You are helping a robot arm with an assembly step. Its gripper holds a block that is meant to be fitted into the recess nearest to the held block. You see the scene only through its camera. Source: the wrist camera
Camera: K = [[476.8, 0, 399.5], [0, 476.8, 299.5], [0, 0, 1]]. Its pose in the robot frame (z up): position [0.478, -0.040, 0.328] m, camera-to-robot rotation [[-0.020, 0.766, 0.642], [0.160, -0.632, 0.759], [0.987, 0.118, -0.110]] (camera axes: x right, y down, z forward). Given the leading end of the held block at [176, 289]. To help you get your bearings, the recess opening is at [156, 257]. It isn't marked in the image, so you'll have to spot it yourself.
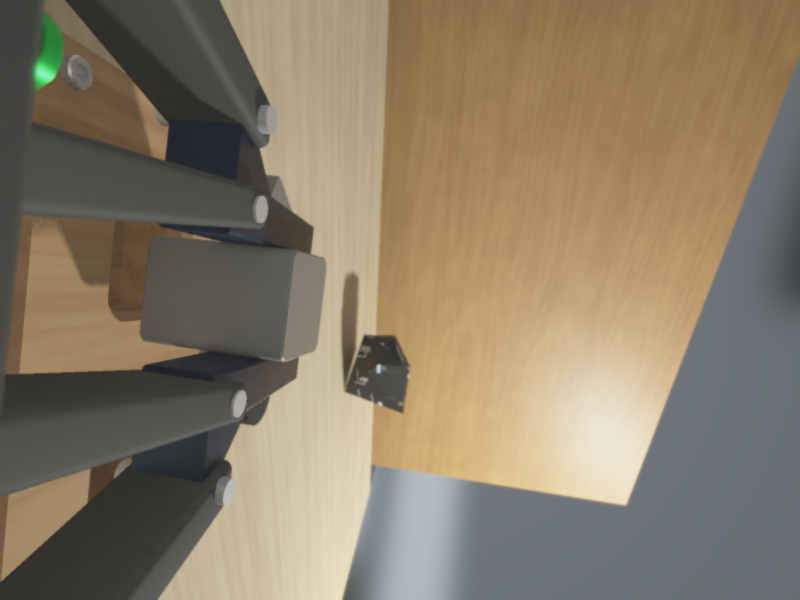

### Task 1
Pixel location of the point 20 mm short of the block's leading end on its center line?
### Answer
[258, 299]
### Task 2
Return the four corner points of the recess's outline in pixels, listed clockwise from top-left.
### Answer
[124, 192], [191, 212], [181, 308], [112, 313]
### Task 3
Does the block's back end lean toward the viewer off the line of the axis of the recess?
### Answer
Yes
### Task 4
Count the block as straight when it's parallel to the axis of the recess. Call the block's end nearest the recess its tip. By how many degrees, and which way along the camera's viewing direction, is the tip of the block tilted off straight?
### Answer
2° away from the camera
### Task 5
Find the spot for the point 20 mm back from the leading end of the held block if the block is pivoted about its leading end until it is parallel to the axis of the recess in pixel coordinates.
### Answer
[259, 299]
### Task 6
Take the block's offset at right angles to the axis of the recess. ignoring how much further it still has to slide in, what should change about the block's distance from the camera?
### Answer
make it farther
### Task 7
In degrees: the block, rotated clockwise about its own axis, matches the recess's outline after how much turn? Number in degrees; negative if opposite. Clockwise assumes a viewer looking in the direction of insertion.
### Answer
-1
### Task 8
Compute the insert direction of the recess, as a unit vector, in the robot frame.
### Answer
[0.00, 0.00, -1.00]
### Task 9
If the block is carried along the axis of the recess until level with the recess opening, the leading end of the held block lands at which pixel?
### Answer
[142, 285]
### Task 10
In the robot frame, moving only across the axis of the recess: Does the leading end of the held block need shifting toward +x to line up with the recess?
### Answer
No
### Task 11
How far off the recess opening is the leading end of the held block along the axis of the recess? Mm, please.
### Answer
8.3 mm
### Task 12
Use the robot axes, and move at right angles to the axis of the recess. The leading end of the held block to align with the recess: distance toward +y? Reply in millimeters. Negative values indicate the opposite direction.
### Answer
7.3
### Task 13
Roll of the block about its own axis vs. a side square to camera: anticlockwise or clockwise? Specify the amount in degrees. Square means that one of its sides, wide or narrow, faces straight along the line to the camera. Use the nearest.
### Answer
3° anticlockwise
